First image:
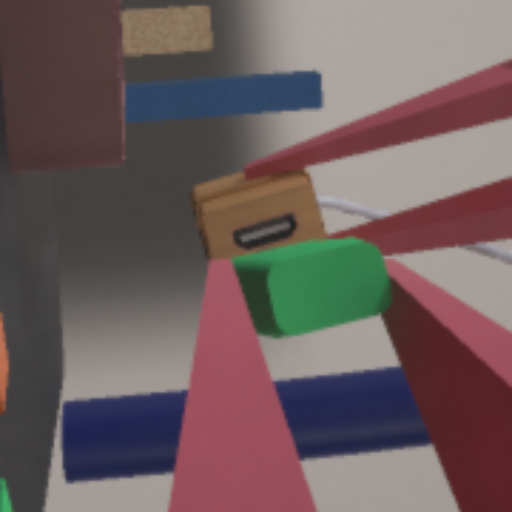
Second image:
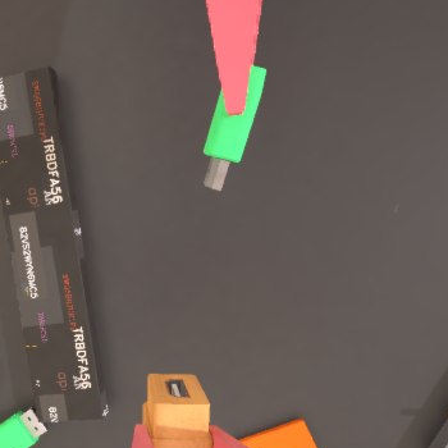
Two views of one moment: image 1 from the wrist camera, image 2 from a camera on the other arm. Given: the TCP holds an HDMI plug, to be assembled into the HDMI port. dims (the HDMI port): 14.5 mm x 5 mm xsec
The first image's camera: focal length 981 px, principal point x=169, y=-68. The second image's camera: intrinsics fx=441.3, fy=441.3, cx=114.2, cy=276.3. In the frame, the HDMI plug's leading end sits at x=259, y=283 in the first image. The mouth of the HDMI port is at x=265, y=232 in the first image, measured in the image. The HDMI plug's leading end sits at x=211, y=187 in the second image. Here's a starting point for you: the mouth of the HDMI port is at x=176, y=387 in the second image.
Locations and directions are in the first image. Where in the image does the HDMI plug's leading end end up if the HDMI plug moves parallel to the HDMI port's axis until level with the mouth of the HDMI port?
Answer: x=225, y=198

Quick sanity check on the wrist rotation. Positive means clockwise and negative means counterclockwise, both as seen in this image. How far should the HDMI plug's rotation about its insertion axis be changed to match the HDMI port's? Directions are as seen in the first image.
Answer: -6°

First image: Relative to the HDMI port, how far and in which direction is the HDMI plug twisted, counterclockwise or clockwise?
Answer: It's twisted 6° clockwise.

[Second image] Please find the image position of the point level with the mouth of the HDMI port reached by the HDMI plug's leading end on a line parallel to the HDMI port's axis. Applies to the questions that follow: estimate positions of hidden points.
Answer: x=203, y=381

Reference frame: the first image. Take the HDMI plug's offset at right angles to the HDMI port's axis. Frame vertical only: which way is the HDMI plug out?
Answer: Toward the top

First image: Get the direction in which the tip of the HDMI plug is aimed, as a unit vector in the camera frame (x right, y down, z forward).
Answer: [-0.18, 0.32, 0.93]

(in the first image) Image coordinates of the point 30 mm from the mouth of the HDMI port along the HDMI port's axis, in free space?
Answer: x=286, y=272

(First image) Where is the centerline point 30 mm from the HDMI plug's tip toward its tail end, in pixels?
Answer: x=320, y=287

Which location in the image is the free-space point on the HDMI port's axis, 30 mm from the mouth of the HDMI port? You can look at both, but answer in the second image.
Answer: x=179, y=291

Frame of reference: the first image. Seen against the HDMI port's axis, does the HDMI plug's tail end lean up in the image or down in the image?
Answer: up

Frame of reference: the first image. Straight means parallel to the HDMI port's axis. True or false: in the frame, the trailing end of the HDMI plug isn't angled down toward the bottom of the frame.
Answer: True

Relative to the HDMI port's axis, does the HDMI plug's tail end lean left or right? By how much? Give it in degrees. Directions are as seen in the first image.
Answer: right, 9 deg

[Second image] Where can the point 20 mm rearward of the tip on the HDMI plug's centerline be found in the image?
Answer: x=231, y=119

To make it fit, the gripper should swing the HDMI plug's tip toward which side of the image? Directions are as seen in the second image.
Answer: Right

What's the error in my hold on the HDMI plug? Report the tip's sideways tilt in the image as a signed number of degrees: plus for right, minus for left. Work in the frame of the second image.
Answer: -14°
